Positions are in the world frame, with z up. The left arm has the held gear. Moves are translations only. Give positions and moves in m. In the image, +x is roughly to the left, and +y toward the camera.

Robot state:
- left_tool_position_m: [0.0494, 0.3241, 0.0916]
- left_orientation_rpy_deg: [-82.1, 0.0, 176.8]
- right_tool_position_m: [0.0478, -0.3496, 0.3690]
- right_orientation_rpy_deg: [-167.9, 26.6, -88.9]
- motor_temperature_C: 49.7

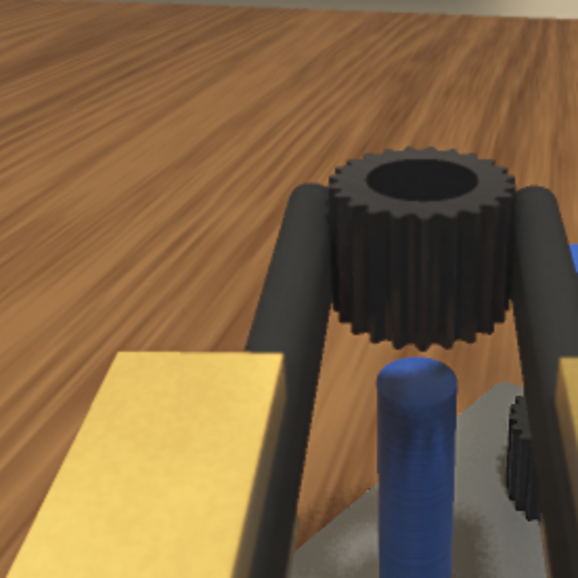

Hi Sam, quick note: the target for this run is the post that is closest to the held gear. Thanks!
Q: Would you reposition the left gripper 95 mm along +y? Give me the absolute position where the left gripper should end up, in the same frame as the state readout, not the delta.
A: [0.0494, 0.4191, 0.0916]
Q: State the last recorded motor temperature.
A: 49.7 C
